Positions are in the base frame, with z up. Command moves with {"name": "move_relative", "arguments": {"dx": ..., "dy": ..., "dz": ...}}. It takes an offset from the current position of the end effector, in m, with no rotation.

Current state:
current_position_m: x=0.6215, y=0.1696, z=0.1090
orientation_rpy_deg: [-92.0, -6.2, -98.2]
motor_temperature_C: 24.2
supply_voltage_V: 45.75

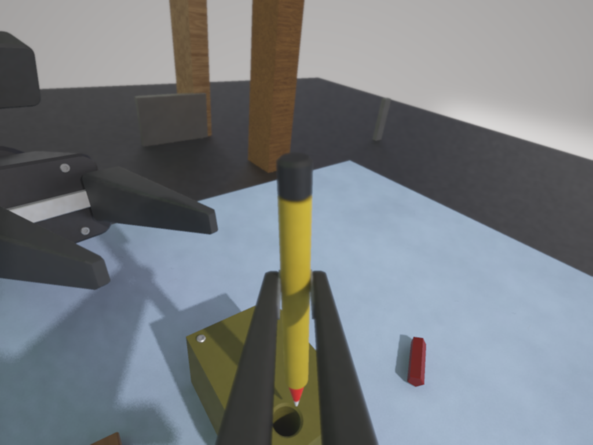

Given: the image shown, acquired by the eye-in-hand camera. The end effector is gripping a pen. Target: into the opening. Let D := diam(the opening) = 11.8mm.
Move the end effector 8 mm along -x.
{"name": "move_relative", "arguments": {"dx": -0.0080, "dy": 0.0000, "dz": 0.0000}}
